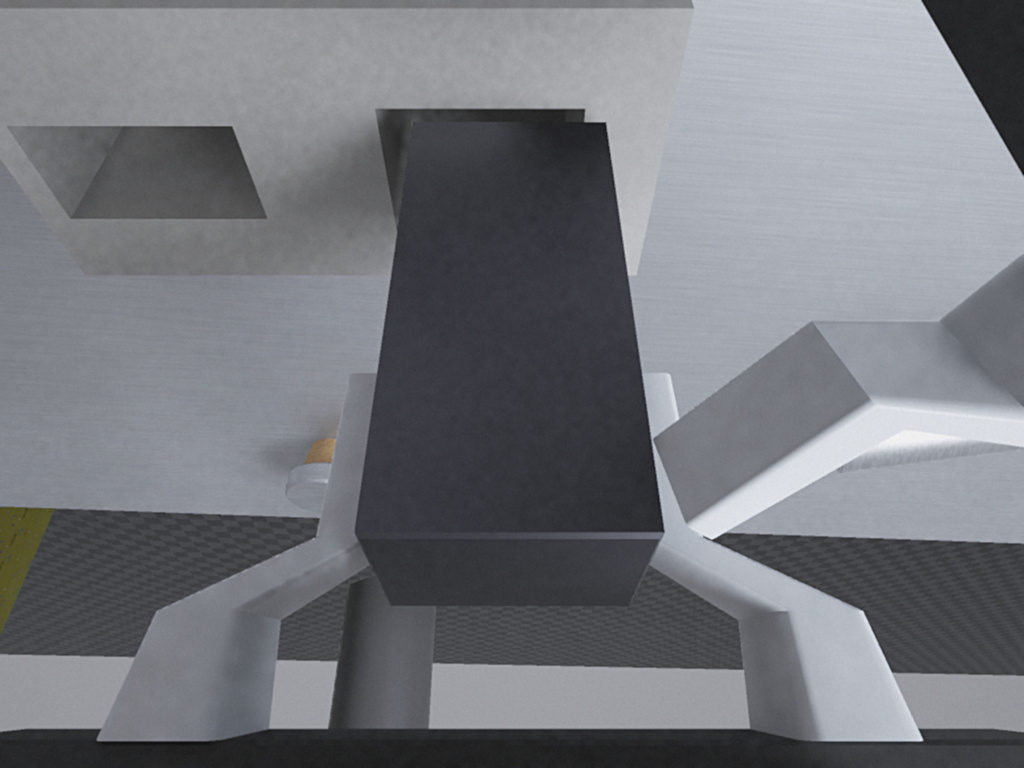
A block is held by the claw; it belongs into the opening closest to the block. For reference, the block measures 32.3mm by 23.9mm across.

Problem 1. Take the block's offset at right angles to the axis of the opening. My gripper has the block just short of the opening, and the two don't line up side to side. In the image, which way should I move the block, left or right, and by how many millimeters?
Left, 5.0 mm
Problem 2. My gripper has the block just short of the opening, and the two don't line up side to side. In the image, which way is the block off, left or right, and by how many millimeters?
Right, 5.0 mm
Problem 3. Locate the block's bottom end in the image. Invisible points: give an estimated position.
[509, 179]
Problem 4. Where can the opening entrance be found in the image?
[482, 175]
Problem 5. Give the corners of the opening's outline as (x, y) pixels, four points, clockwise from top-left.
[374, 108], [585, 108], [573, 232], [396, 232]
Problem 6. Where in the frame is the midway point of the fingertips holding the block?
[509, 391]
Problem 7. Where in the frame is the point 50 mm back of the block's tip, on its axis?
[509, 408]
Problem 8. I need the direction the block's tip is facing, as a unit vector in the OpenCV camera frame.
[0.00, -0.82, 0.58]
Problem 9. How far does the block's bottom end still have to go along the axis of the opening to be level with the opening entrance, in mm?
3.4 mm
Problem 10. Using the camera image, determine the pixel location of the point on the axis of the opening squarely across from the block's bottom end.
[482, 187]
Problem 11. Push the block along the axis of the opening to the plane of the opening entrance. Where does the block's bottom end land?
[509, 167]
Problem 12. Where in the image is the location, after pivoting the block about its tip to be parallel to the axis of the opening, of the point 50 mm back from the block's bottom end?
[509, 408]
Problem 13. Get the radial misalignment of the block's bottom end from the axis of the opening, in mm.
5.4 mm
